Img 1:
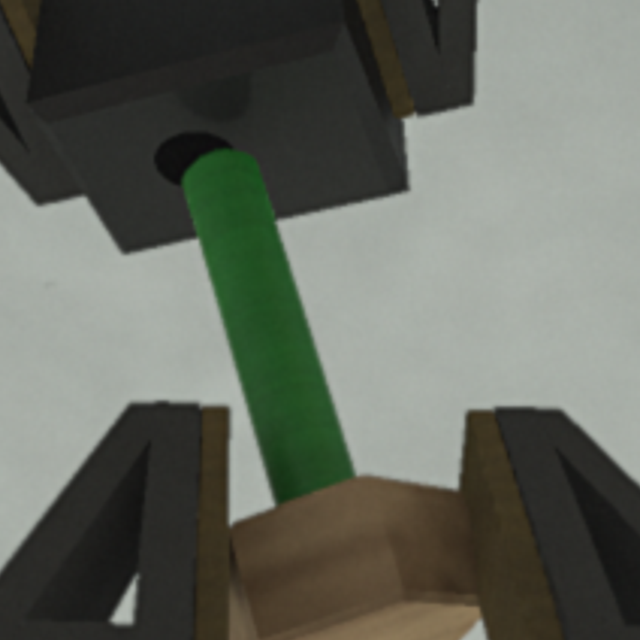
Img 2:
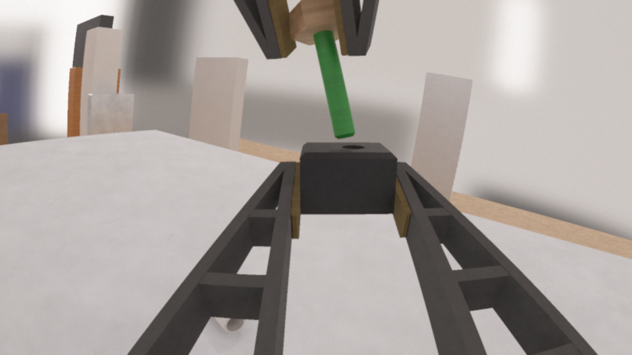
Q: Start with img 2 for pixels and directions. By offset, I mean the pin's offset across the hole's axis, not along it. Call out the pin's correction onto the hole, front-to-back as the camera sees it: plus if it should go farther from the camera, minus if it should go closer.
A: +1.9 mm
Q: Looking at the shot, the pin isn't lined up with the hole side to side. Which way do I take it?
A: Right
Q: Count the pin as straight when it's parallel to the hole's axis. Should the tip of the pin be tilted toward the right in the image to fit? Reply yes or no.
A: no
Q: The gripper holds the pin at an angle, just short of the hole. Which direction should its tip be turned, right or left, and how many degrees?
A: Left, 13 degrees
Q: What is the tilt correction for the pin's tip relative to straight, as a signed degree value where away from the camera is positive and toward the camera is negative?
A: +10°
